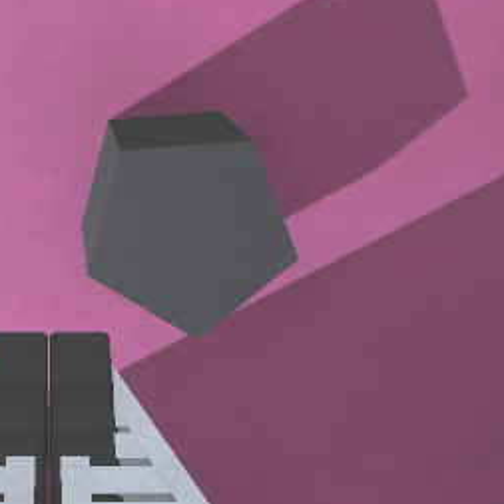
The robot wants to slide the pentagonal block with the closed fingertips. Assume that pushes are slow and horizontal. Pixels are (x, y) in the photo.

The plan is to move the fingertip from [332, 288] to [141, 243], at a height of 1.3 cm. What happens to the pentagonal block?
It slides, and turns clockwise by about 40° (seen from above).

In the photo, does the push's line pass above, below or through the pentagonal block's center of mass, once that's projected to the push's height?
Below it

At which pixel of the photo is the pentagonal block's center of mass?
[179, 210]
